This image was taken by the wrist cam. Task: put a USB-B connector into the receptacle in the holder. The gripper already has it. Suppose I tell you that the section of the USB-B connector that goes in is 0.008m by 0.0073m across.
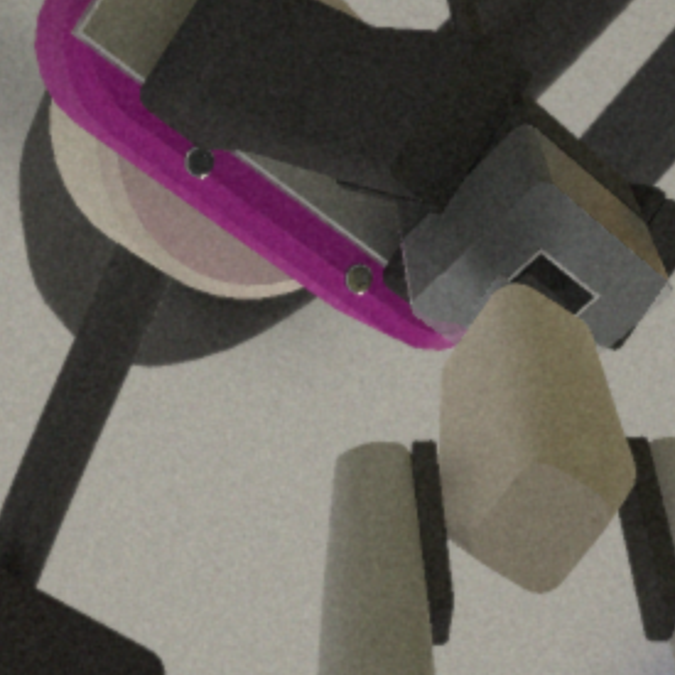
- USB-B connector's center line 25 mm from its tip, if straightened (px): (549, 480)
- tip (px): (510, 323)

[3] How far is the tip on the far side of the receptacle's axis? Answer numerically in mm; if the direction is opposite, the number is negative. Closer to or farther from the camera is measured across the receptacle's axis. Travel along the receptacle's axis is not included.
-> -3

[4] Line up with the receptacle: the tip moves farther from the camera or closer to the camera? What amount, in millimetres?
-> 3 mm farther

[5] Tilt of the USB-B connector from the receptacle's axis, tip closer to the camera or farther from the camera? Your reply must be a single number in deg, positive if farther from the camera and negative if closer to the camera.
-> +19

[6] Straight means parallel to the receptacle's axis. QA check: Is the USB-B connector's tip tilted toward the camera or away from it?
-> The tip is tilted 19° away from the camera.

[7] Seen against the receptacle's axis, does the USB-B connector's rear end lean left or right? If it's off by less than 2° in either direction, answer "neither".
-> neither

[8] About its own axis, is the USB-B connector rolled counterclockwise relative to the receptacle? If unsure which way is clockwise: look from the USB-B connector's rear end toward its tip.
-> yes

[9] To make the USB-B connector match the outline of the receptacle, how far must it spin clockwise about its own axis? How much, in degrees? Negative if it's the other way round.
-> +10
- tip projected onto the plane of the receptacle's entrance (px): (500, 284)
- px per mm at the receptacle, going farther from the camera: 7.7
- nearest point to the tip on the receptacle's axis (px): (552, 337)
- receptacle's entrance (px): (541, 299)
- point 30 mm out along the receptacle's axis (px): (592, 479)
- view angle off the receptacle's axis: 35°
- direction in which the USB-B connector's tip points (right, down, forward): [0.12, -0.39, 0.91]
